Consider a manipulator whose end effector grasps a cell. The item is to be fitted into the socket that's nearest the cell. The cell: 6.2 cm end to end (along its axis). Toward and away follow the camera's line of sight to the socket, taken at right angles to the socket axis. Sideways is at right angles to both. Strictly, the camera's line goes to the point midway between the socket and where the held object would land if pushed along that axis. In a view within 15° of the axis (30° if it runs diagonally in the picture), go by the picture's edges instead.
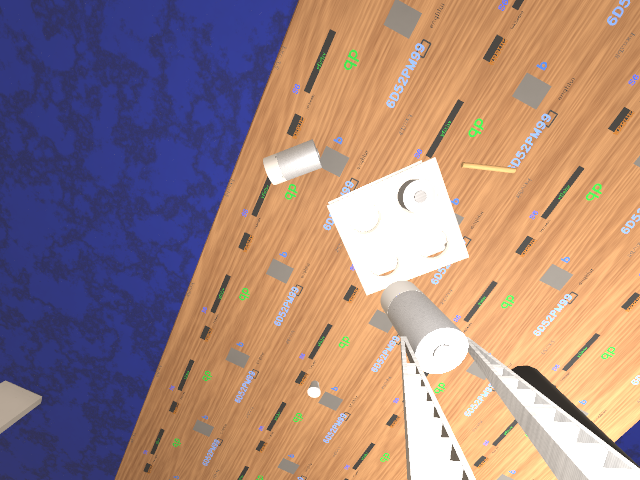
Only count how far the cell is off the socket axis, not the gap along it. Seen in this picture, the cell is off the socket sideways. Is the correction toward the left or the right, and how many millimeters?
Toward the right, 1.8 mm
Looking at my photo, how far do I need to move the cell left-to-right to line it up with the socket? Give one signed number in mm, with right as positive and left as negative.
+1.8 mm
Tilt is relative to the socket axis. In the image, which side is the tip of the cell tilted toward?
Left
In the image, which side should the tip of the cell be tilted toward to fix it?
Right
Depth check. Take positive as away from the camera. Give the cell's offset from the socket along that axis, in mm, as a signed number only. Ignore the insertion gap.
+2.9
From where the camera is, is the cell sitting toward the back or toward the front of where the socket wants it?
back
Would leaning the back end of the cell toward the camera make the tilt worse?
No
